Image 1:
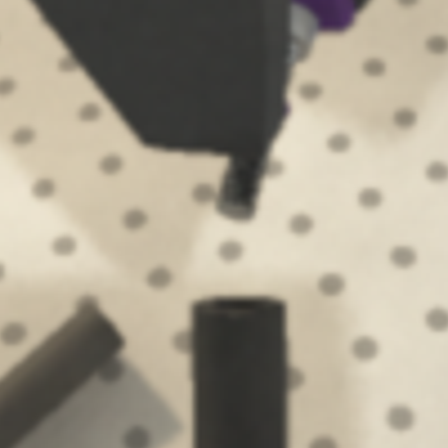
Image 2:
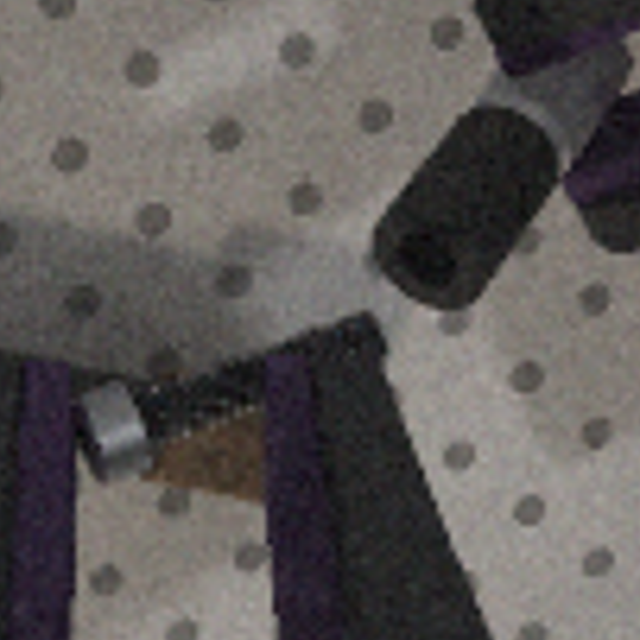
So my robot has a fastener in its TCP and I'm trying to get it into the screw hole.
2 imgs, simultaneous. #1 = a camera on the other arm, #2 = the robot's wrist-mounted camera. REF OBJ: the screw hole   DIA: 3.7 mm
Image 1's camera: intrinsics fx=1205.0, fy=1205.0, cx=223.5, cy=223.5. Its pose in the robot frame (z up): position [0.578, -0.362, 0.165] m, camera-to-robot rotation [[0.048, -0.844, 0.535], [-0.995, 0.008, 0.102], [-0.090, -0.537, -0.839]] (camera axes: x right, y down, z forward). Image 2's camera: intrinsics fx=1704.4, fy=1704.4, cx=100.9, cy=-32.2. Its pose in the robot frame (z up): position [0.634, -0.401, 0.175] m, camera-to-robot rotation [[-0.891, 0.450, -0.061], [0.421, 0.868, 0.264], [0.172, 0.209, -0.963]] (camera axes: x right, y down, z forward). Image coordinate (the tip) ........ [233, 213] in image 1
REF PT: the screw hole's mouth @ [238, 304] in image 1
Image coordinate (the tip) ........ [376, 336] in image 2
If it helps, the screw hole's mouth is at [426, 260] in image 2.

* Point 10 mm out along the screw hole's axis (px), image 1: [235, 163]
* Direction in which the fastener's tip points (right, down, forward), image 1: [-0.25, 0.89, -0.38]
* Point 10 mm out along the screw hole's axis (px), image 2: [342, 374]
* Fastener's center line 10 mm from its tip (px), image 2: [204, 399]
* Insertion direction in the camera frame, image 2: [0.57, -0.48, 0.67]
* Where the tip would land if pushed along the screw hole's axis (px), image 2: [429, 263]
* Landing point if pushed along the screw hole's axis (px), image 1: [235, 304]
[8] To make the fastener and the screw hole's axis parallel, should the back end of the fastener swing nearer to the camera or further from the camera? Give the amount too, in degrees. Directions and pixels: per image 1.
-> 31° nearer
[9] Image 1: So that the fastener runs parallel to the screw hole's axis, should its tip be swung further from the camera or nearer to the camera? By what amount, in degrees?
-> 31° further
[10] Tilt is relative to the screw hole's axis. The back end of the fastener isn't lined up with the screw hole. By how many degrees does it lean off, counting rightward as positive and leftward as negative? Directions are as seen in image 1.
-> +15°
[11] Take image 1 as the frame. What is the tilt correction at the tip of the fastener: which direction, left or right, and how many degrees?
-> Right, 15°
